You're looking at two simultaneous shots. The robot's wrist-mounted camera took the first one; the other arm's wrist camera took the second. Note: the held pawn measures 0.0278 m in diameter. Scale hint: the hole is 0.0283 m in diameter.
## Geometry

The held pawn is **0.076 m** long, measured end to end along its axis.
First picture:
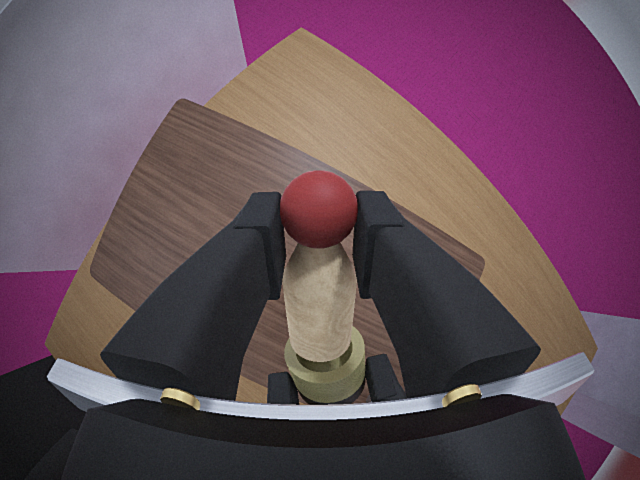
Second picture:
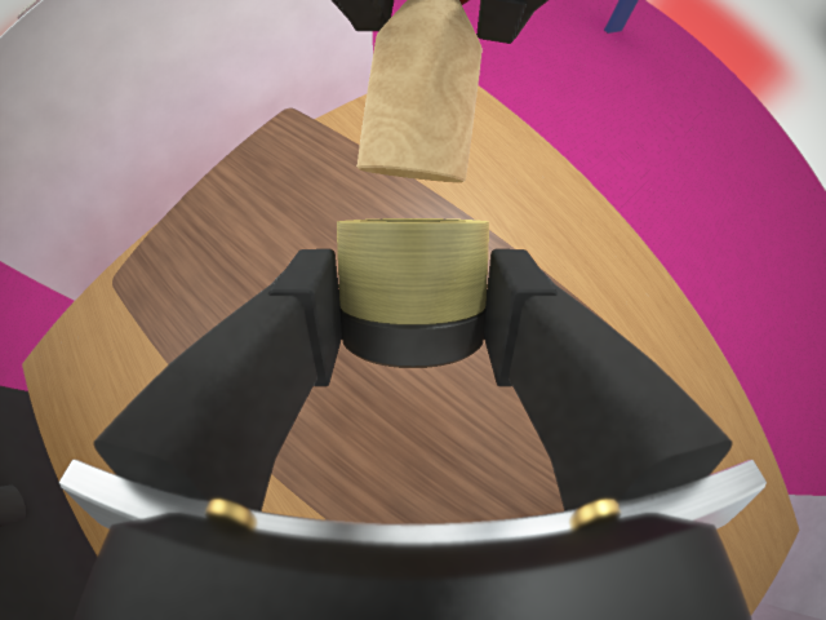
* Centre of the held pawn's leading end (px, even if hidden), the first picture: (320,337)
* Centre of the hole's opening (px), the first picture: (323,348)
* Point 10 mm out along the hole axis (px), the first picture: (321,335)
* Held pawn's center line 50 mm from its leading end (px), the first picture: (319,245)
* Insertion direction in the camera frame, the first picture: [0.14, 0.85, 0.51]
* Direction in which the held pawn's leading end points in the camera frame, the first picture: [0.01, 0.85, 0.52]
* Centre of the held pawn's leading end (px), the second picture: (411,175)
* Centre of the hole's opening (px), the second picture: (412,220)
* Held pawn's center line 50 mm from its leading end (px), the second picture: (434,6)
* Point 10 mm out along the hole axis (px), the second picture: (412,182)
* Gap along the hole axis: 11.7 mm
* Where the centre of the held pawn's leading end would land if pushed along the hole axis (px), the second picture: (411,220)
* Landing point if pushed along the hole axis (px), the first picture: (323,352)
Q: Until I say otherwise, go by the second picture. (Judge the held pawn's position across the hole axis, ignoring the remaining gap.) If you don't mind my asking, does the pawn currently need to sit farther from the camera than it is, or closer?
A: farther
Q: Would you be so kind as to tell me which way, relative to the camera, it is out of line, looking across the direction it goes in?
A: Toward the camera
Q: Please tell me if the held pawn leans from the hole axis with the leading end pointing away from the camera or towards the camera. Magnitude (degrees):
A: Away, 1 deg
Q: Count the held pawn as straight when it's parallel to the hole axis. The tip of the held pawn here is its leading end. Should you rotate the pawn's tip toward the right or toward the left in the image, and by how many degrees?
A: Toward the right, 7°
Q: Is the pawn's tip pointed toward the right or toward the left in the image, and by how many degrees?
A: Toward the left, 7°
